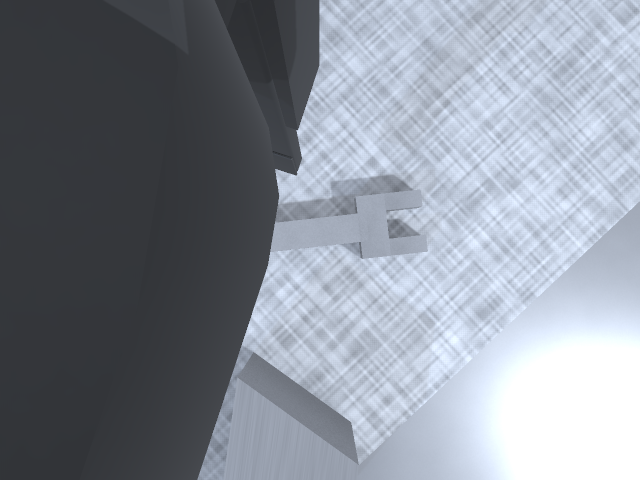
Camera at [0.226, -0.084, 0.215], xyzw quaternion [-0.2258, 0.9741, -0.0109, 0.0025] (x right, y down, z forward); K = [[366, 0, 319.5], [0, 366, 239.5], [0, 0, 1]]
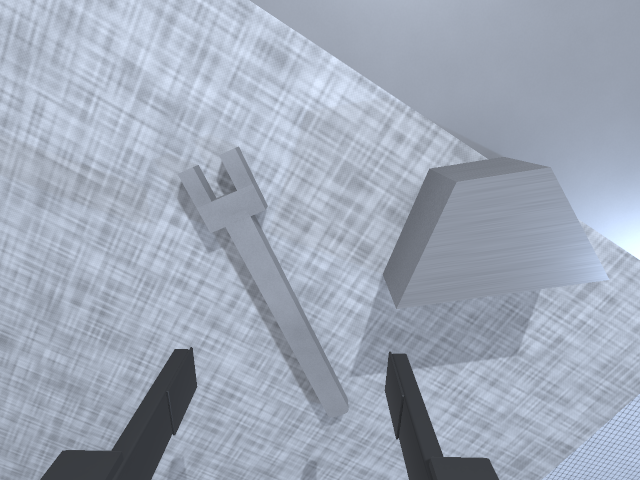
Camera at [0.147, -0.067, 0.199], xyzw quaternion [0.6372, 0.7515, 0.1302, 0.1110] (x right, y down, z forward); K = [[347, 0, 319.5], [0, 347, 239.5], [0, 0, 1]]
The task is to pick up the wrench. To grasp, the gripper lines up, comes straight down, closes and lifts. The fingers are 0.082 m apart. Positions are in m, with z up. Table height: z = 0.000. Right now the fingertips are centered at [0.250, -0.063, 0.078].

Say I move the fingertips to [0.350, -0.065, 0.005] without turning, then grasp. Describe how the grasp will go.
A finger hits the wrench on the way in.

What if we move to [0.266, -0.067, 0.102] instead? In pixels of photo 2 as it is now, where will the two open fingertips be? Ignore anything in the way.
[160, 443] and [377, 447]

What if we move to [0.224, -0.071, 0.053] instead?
[197, 282] and [372, 286]

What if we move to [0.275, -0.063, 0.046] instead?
[213, 363] and [365, 366]

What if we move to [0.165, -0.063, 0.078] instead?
[206, 166] and [442, 172]

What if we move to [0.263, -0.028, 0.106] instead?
[262, 457] and [483, 461]

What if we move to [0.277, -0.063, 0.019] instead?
[226, 336] and [359, 338]

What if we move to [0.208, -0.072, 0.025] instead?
[215, 231] and [369, 234]
